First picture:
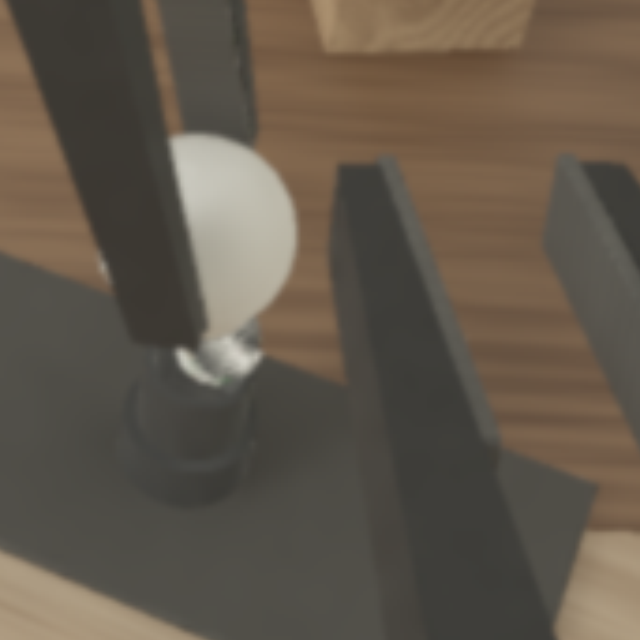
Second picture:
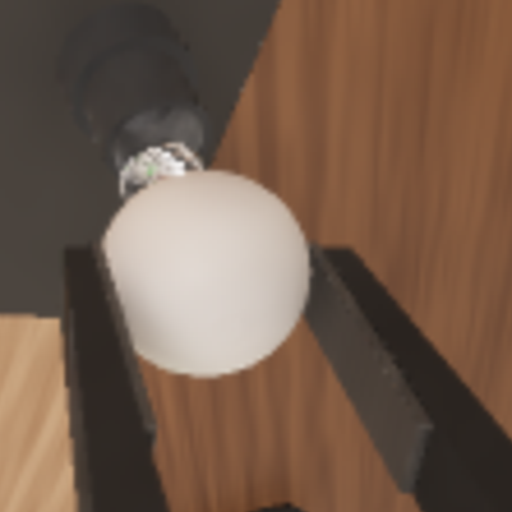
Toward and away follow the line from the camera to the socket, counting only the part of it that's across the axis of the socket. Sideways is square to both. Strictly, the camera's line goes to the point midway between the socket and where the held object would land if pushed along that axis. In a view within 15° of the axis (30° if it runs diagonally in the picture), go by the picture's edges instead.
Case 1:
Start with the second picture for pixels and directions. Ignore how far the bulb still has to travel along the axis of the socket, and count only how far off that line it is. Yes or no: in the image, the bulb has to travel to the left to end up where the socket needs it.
No
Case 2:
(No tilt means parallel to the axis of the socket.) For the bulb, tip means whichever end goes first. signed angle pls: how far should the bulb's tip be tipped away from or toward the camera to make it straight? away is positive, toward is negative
-14.0°
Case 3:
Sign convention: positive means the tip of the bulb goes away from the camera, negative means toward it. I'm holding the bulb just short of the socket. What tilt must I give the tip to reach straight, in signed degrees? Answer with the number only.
-14.0
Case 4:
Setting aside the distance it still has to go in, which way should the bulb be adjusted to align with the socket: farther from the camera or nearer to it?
Nearer
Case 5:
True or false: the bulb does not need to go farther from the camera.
True
